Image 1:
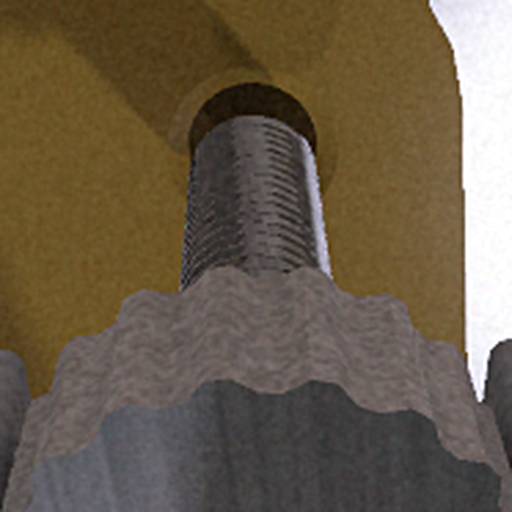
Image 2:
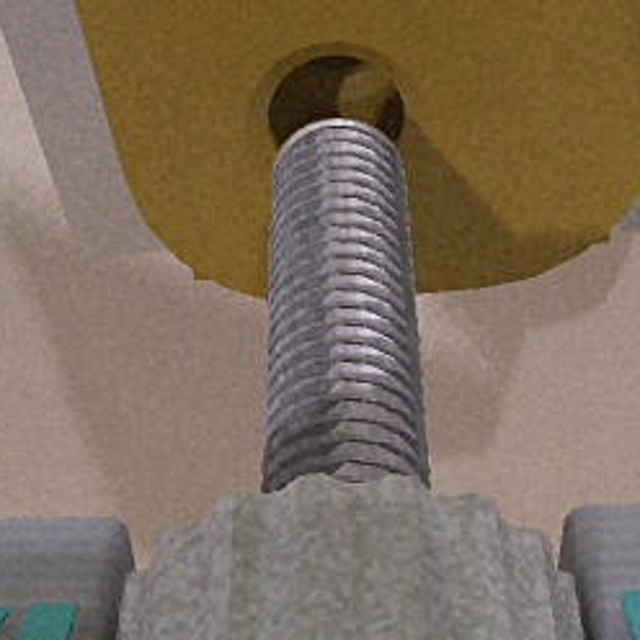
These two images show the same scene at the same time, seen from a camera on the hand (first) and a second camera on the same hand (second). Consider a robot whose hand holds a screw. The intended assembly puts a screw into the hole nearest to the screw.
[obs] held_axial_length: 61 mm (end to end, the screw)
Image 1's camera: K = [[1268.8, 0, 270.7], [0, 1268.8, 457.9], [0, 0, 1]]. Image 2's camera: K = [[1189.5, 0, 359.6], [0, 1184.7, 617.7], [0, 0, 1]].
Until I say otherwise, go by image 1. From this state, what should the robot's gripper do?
It's lined up and straight, so slide it straight in.
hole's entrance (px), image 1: (252, 152)
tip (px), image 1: (252, 175)
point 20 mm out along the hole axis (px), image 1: (254, 238)
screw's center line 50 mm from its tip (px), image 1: (260, 490)
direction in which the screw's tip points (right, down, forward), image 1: [-0.02, -0.56, 0.83]
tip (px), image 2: (338, 176)
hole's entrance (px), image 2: (336, 130)
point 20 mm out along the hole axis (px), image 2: (340, 269)
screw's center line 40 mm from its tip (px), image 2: (346, 519)
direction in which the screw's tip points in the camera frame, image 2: [-0.02, -0.81, 0.59]
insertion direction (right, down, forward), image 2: [-0.02, -0.81, 0.59]
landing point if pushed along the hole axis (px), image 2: (337, 133)
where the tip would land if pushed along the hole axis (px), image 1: (252, 149)
